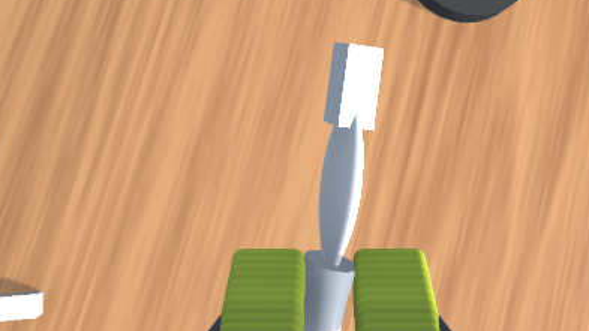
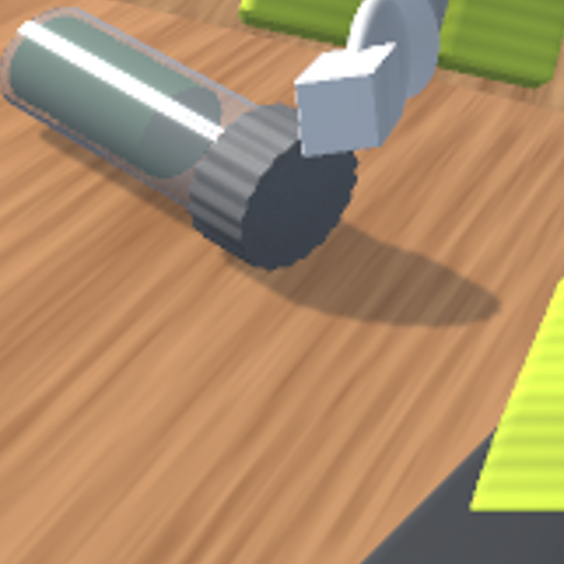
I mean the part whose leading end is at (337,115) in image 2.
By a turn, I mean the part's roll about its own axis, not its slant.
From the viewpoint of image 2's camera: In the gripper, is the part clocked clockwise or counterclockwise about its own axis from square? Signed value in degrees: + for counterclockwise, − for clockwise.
+22

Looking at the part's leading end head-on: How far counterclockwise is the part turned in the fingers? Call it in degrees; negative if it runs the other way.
+22

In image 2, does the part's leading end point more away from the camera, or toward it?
Toward
